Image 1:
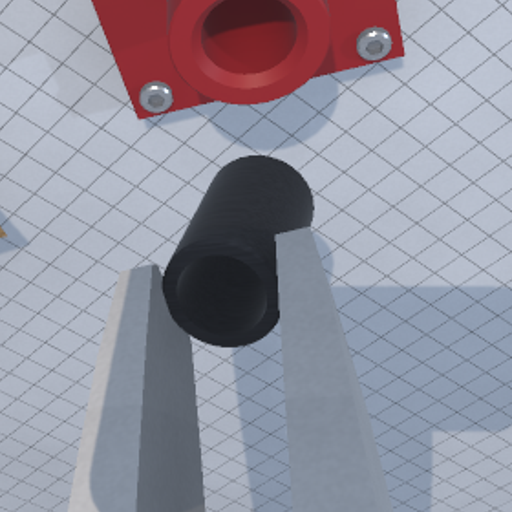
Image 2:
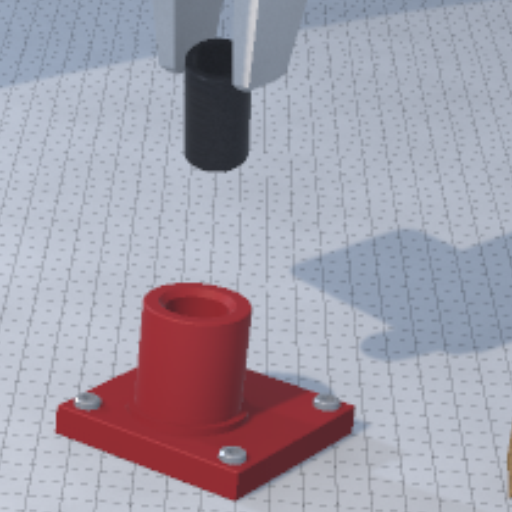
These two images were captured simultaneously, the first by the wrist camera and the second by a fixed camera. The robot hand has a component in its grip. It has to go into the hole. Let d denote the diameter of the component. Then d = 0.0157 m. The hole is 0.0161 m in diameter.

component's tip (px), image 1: [260, 205]
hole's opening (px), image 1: [249, 41]
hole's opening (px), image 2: [197, 302]
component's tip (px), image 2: [216, 150]
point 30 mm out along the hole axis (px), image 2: [209, 186]
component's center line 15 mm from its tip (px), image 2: [217, 100]
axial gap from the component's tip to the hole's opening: 39.0 mm
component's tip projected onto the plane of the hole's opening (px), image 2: [201, 303]
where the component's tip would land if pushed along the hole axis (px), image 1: [245, 43]
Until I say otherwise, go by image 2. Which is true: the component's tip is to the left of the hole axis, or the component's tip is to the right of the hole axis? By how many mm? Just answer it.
0.9 mm right
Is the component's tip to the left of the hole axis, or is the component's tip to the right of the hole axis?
right
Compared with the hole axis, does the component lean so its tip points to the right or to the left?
right
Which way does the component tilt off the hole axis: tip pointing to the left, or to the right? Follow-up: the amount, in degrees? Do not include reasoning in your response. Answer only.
3° right
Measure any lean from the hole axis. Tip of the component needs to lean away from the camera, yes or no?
No
